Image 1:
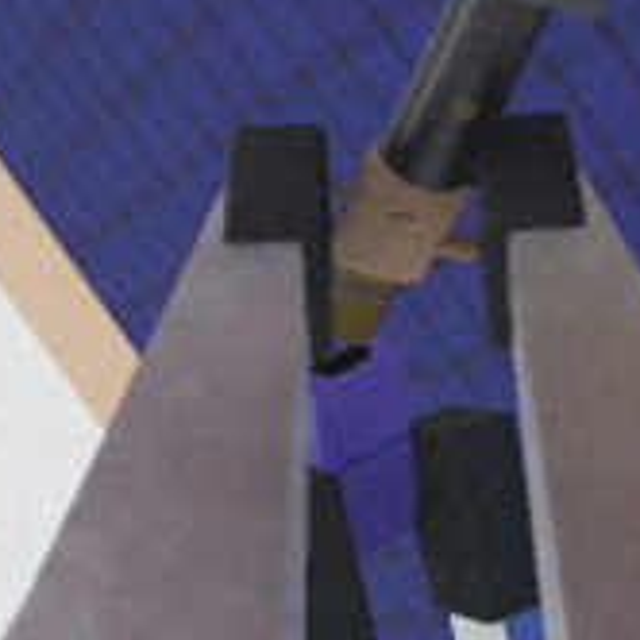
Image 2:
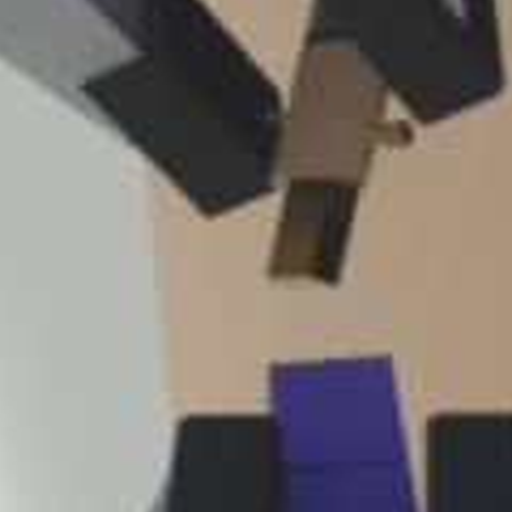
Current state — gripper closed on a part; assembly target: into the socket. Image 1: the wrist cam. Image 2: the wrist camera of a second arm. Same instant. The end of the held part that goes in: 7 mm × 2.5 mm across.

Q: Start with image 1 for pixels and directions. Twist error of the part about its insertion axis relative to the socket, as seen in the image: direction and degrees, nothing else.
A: clockwise 35°
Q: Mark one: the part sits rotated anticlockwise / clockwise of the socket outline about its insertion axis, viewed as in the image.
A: clockwise
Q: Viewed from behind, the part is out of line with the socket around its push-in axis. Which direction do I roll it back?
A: Counterclockwise
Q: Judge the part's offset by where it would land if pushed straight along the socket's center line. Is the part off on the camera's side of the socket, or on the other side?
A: the camera's side
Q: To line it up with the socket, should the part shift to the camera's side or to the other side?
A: the other side
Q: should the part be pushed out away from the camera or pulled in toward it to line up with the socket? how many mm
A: pushed out away from the camera, 4.1 mm
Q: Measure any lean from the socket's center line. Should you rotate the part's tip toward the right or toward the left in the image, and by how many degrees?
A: Toward the right, 25°
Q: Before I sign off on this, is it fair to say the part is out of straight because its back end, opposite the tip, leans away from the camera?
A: No
